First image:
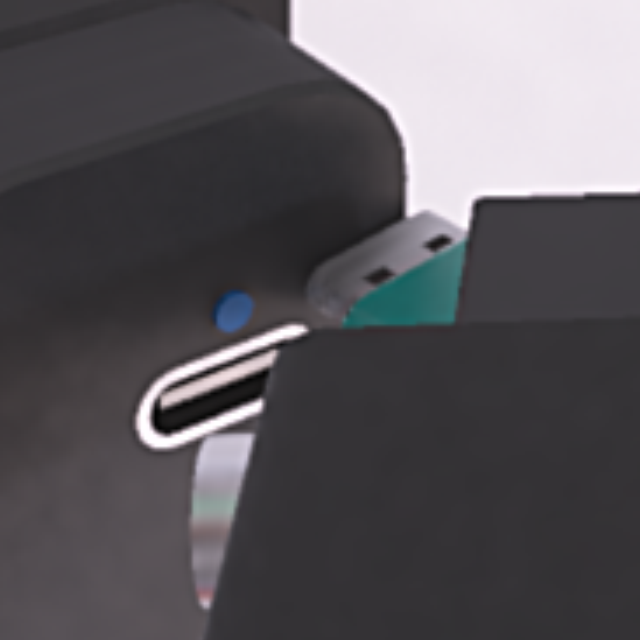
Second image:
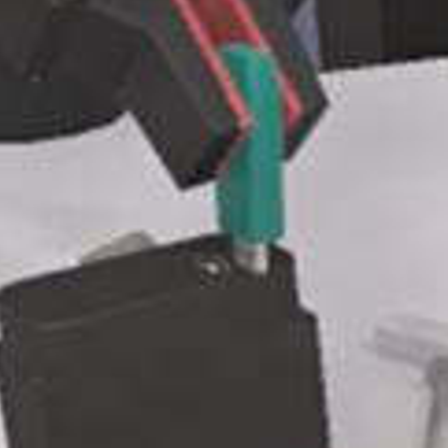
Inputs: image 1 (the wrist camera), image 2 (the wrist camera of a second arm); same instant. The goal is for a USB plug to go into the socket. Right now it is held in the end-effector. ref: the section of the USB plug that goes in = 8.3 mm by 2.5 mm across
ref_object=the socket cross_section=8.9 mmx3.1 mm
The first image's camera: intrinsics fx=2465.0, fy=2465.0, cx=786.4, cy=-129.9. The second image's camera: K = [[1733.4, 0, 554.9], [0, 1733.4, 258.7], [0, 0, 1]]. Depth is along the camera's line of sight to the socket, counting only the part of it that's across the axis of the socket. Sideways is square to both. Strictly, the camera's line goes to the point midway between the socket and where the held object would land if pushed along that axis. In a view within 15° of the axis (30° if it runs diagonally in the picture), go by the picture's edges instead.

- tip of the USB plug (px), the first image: (371,256)
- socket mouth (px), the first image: (229,385)
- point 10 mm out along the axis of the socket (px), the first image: (349,486)
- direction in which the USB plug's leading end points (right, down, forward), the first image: [-0.71, -0.25, 0.65]
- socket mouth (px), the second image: (212,263)
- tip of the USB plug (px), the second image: (251,267)
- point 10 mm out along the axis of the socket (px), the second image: (206,214)
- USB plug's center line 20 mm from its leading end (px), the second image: (248,166)
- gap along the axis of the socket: 0.3 mm
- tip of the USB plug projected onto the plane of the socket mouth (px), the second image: (251,268)
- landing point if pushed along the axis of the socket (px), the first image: (367,254)
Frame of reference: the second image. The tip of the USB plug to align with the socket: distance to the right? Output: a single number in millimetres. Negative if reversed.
-7.2
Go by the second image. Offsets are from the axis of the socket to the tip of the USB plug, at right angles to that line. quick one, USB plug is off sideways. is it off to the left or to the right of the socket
to the right
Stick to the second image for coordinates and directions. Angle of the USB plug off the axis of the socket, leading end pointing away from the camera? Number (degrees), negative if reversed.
-1
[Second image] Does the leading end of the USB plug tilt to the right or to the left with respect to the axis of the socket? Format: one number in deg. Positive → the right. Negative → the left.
-5
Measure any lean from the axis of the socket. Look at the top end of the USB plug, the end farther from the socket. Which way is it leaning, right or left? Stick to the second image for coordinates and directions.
Right
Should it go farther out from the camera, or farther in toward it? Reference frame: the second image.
Farther out from the camera, 5.7 mm.
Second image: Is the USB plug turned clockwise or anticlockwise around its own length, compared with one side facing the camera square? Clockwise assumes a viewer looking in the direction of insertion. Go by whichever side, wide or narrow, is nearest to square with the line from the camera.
anticlockwise
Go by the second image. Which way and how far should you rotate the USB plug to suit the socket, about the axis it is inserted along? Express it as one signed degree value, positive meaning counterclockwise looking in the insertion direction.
-8°
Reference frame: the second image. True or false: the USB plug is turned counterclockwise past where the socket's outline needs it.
True
